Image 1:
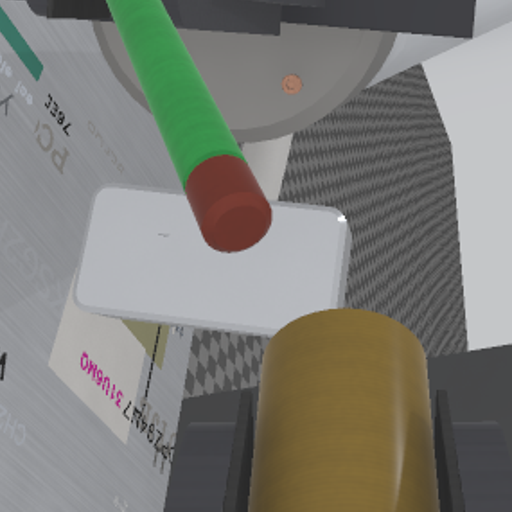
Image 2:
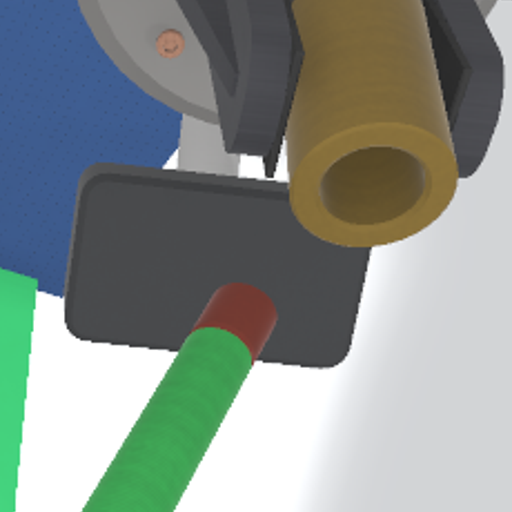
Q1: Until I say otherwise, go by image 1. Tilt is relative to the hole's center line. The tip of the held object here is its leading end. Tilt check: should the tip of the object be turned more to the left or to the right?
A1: left

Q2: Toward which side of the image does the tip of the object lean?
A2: Right

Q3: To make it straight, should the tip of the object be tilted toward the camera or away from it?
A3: The tip should be tilted 6° away from the camera.

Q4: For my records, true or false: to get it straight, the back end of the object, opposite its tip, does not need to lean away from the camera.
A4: True

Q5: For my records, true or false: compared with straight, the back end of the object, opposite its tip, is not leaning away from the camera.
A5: False

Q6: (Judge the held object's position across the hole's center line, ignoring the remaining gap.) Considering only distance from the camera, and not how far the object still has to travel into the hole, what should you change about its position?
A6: Move it farther from the camera

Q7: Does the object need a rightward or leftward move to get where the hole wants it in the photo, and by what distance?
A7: Rightward, 11.8 mm
